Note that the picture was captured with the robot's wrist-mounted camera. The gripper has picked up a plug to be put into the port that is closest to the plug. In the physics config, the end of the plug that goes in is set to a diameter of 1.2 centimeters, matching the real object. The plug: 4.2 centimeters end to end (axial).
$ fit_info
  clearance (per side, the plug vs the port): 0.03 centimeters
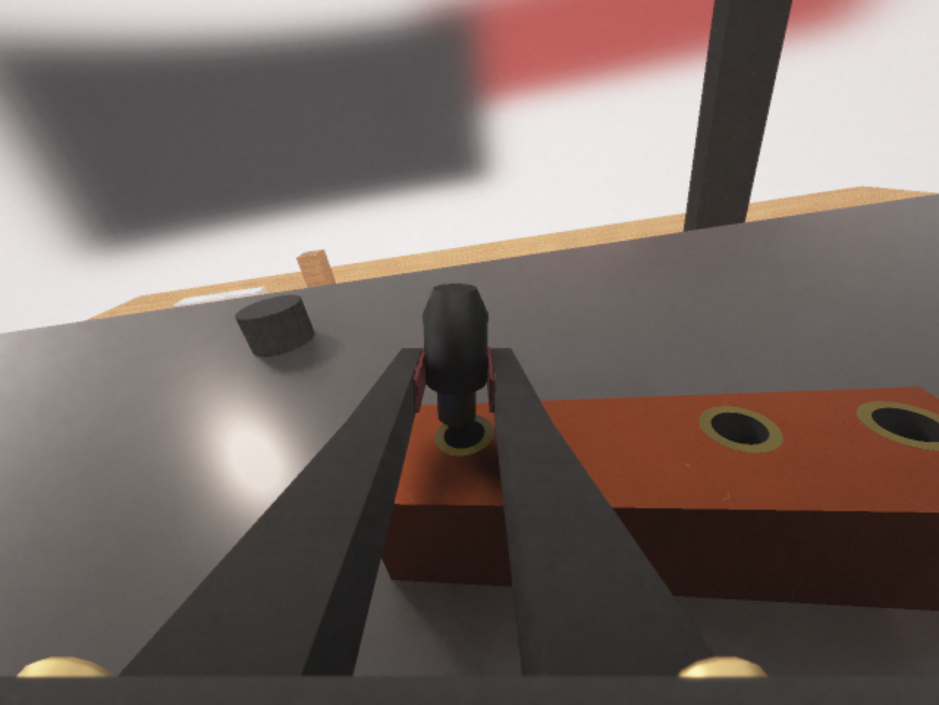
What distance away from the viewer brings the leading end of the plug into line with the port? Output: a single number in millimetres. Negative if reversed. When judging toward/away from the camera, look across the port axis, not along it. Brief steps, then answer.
Lower end at [457, 420], port at [464, 433]
Gap along the axis ≈ 1.0 mm
Pushed straight in, it lands at [457, 422]
Its miss has a component of 12.3 px away from the viewer
Scale that way ≈ 2.14 px/mm
Offset = 12.3 / 2.14 = 5.7 mm
Answer: -5.7

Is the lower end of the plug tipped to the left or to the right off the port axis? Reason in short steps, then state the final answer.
Lower end at [457, 420]
30 mm back along its center line: [455, 329]
If it were straight, that would be at [439, 335]
The difference has a component of 17.5 px to the right
At about 3.59 px/mm, that's 17.5 / 3.59 = 4.9 mm
Its rear end leans asin(4.9 / 30) = 9° that way, so its lower end points to the left
Answer: left

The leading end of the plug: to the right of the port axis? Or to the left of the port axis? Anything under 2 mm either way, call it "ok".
ok

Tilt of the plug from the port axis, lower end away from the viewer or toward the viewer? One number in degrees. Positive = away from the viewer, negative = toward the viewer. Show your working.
Lower end at [457, 420]
30 mm back along its center line: [455, 329]
If it were straight, that would be at [439, 335]
The difference has a component of 4.7 px away from the viewer
At about 1.54 px/mm, that's 4.7 / 1.54 = 3.1 mm
Its rear end leans asin(3.1 / 30) = 6° that way, so its lower end points toward the viewer
Answer: -6

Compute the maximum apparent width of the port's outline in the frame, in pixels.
42 px

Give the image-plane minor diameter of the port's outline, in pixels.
28 px

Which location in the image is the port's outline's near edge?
[467, 448]

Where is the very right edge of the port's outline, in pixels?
[484, 429]

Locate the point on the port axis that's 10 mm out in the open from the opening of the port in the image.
[458, 407]

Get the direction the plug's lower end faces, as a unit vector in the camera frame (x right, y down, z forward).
[0.00, 0.93, 0.38]

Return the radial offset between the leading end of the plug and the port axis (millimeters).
5.9 mm
